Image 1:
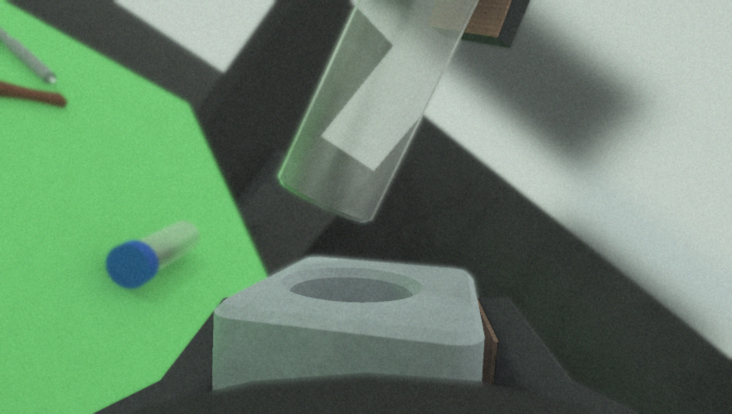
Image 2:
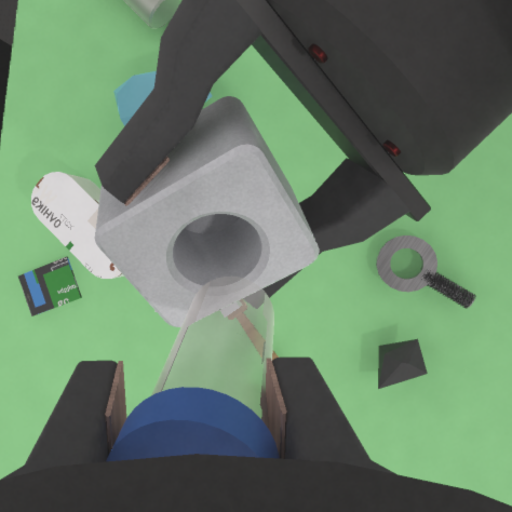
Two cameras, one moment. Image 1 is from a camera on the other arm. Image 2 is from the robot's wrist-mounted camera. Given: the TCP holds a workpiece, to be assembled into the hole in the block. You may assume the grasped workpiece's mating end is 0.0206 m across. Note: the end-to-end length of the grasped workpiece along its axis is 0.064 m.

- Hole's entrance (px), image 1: [351, 282]
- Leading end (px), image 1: [323, 201]
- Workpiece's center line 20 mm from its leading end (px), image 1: [367, 109]
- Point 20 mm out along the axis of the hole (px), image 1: [356, 179]
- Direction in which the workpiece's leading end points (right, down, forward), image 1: [-0.43, 0.90, 0.10]
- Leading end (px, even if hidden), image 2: [232, 314]
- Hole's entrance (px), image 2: [218, 256]
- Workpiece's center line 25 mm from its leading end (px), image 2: [220, 362]
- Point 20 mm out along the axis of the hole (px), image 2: [227, 306]
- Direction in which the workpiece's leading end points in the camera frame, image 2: [0.18, -0.29, 0.94]
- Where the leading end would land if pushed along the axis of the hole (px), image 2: [224, 276]
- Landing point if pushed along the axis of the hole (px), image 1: [320, 277]

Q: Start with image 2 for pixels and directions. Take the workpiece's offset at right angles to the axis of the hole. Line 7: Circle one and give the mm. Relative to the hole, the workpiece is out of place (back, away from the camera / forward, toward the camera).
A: Back, away from the camera, 7.1 mm

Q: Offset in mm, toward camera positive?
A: -7.1 mm

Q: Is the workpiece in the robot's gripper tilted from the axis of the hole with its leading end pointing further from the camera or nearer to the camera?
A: Further

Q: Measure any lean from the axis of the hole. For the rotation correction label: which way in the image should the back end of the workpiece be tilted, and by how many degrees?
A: Right, 10°

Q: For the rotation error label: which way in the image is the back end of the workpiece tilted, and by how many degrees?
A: Left, 10°

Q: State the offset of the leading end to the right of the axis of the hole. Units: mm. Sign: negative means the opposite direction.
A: 0.8

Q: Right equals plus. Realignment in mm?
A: -0.8 mm
